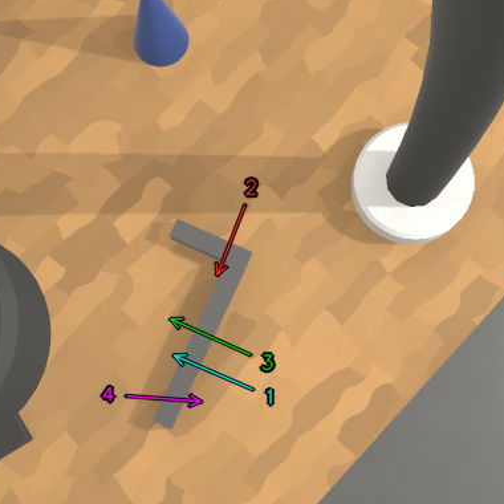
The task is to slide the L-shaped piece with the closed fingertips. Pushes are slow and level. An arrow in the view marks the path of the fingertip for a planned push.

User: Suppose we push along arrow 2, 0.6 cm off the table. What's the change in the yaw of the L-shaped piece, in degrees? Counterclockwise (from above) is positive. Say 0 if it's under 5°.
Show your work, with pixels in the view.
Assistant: The push goes from [244, 205] to [217, 274].
In the view, it goes mostly down.
The center of mass is at [203, 312].
The push's line passes through the center of mass.
Pushing down, through the center of mass, slides it with almost no turn.
Answer: 0
